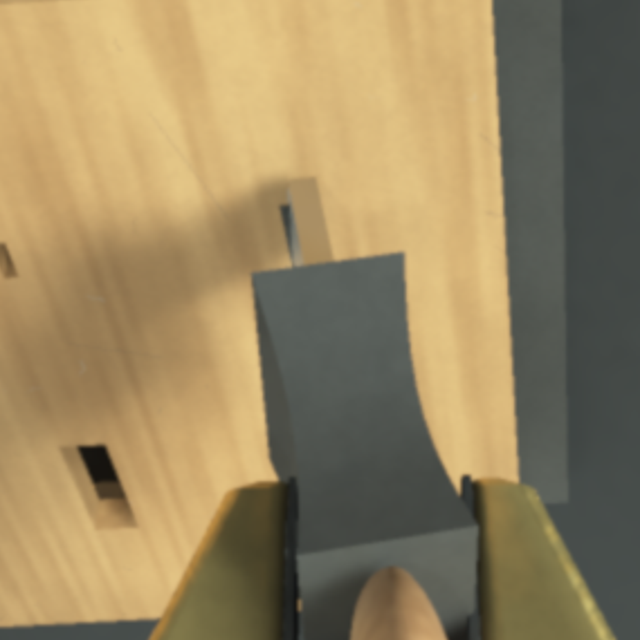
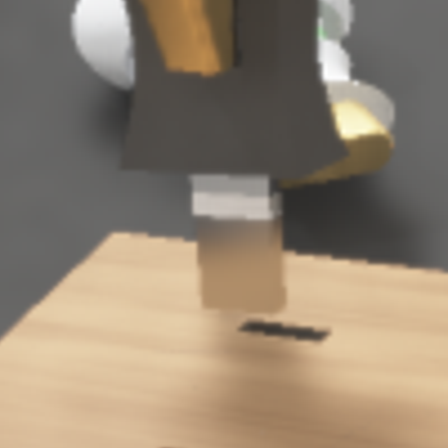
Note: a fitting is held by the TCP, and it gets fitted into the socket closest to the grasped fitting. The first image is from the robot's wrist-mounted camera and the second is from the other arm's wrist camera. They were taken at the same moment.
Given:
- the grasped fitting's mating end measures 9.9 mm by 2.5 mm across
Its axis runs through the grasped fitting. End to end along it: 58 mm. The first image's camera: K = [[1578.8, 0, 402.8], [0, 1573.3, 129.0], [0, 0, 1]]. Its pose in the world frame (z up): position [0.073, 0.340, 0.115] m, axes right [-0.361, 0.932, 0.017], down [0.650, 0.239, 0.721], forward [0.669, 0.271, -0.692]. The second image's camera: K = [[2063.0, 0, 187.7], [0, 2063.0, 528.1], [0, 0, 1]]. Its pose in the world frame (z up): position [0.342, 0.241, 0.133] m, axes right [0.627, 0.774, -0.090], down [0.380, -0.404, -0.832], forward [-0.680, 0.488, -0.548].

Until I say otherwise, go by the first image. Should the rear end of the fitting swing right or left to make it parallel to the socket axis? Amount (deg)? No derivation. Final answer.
left, 9°
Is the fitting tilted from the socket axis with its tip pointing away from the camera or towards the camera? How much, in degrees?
away, 6°
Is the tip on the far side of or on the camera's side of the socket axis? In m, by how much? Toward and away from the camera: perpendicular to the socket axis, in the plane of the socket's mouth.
camera's side, 0.0054 m
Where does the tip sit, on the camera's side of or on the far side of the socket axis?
camera's side
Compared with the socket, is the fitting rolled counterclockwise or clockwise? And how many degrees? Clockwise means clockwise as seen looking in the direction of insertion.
clockwise, 5°
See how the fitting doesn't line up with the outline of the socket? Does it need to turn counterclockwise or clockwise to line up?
counterclockwise
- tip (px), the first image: (303, 216)
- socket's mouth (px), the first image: (303, 241)
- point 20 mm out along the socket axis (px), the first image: (296, 425)
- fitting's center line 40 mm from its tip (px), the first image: (383, 607)
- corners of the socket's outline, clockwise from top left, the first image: (279, 205), (312, 203), (326, 275), (294, 277)
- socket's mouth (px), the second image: (284, 330)
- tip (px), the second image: (243, 309)
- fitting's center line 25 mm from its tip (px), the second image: (228, 90)
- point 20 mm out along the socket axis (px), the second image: (273, 168)
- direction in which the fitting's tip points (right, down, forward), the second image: [0.08, 0.92, 0.38]
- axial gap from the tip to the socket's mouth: 0.0017 m
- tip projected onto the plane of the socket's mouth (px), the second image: (245, 321)
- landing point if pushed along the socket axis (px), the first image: (304, 202)
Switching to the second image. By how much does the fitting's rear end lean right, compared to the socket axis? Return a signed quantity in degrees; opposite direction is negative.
1
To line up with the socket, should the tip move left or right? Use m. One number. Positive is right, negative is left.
0.0045
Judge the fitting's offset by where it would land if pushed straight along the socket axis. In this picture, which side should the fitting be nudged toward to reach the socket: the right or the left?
It should be nudged toward the right.
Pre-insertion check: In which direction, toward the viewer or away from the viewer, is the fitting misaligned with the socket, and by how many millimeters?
Away from the viewer, 3.0 mm
